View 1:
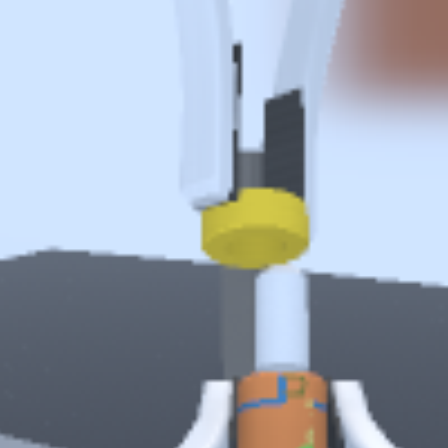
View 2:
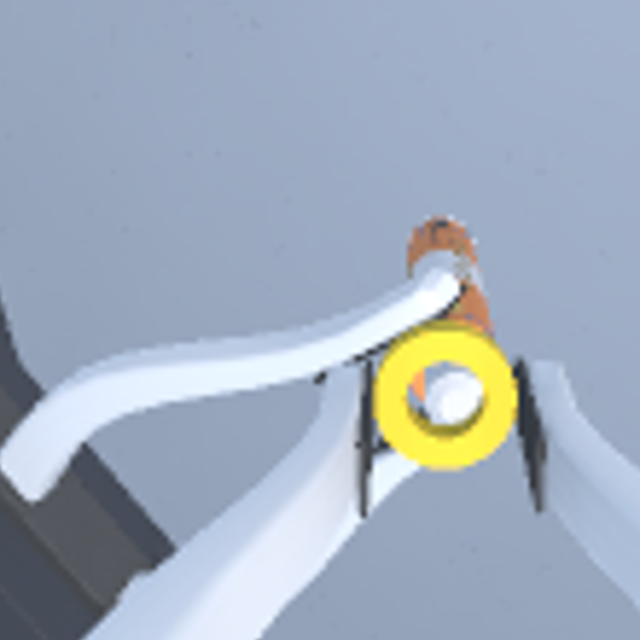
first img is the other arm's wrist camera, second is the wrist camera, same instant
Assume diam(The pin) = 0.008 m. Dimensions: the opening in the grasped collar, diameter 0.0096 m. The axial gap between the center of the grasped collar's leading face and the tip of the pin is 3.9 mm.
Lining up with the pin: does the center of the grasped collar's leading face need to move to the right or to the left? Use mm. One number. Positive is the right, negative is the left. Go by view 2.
1.3
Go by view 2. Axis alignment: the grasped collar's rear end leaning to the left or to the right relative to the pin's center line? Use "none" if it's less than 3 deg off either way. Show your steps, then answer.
Leading end at (444, 387)
10 mm back along its center line: (446, 409)
If it were straight, that would be at (446, 412)
The difference has a component of 0.5 px to the right
At about 8.58 px/mm, that's 0.5 / 8.58 = 0.1 mm
Its rear end leans asin(0.1 / 10) = 1° that way, so its leading end points to the left
=> none
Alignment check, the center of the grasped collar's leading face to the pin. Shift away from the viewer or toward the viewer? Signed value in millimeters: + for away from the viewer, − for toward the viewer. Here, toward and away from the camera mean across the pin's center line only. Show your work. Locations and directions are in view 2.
View 2: leading end at (444, 387), pin at (456, 406)
View 1: leading end at (255, 248), pin at (281, 269)
Let g be the gap along the axis, d the offset away from view 2's camera, and s the offset to the right in view 2
s ≈ -1.3 mm
In view 2 it looks -2.5 mm out along the axis: 0.31 g + 0.95 d + 0.01 s = -2.5
In view 1 it looks 3.4 mm out along the axis: 0.93 g + 0.18 d - 0.31 s = 3.4
Solving: g = 4.0 mm, d = -3.9 mm
=> 3.9
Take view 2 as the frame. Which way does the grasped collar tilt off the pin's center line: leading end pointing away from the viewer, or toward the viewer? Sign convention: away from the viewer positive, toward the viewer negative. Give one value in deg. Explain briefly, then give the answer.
If it were straight, the grasped collar would be seen about 17° from end-on
It's seen about 15° from end-on
Its rear end leans 17 - 15 = 2° toward the viewer, so its leading end points away from the viewer
=> 2
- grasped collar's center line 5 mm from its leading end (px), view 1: (254, 219)
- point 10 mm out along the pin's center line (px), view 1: (281, 210)
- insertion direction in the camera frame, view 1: [0.00, 0.96, -0.26]
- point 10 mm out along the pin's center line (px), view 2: (459, 432)
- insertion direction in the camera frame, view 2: [-0.03, -0.30, 0.96]
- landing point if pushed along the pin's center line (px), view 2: (443, 378)
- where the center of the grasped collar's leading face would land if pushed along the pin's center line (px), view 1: (255, 271)
